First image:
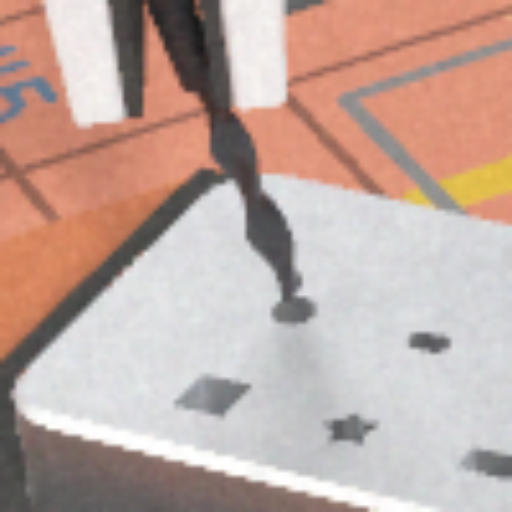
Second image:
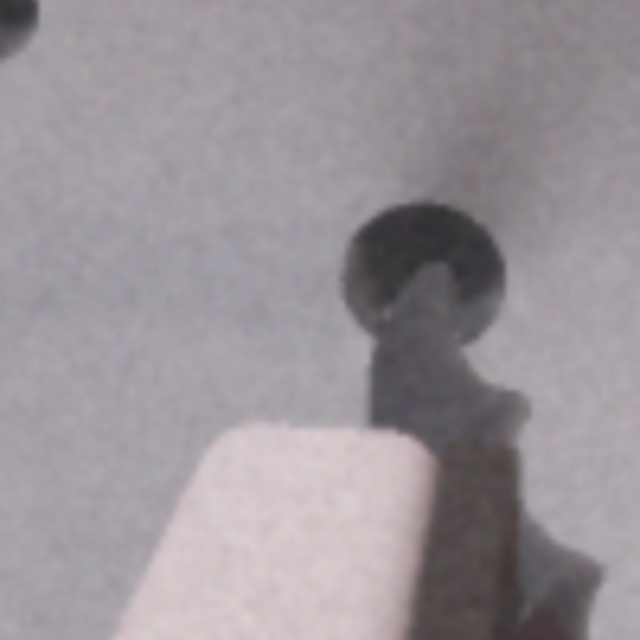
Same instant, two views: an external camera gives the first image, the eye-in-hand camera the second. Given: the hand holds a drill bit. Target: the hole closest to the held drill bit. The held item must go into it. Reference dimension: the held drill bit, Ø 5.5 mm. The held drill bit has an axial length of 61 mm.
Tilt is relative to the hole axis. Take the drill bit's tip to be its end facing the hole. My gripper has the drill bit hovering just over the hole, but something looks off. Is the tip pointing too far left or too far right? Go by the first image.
Too far right.

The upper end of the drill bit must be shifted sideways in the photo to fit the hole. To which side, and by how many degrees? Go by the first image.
Right, 12°

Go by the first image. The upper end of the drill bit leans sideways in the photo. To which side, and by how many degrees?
Left, 12°

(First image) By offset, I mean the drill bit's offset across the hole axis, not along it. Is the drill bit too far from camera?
Yes

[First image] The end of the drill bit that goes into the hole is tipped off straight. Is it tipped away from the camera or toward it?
away
